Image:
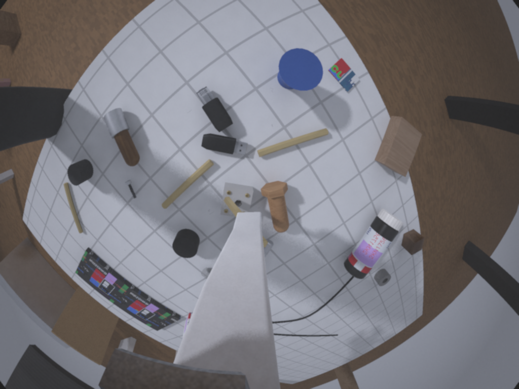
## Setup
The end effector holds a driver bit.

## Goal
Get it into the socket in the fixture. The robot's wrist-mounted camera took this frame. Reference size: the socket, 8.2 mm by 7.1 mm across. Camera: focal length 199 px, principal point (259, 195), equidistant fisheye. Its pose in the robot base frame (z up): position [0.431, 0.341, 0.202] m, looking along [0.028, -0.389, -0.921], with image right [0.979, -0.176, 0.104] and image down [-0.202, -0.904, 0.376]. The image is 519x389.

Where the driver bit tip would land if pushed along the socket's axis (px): (227, 196)
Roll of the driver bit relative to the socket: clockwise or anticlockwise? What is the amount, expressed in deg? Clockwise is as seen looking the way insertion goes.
Hard to tell from this view: probably between 7° clockwise and 28° anticlockwise. A closer look or another angle would help.
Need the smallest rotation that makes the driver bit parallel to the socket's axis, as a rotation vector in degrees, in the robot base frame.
[-5, -20, 0]
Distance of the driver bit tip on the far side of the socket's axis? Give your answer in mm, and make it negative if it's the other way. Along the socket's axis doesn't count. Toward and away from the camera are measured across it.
-7.0
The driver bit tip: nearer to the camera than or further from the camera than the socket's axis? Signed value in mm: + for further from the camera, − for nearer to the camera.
-7.0
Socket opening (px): (238, 203)
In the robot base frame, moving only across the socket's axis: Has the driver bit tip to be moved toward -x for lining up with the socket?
No
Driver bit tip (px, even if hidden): (227, 199)
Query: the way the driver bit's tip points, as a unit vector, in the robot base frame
[-0.34, 0.09, -0.94]
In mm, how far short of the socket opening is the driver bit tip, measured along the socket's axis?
Hard to tell at this size: about 0 to 13 mm. A closer look would settle it.
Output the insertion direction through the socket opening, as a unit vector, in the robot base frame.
[0.00, 0.00, -1.00]
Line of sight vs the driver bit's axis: 29°
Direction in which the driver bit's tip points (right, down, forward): [-0.44, -0.36, 0.82]
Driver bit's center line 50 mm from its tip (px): (246, 224)
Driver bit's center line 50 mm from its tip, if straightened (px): (224, 225)
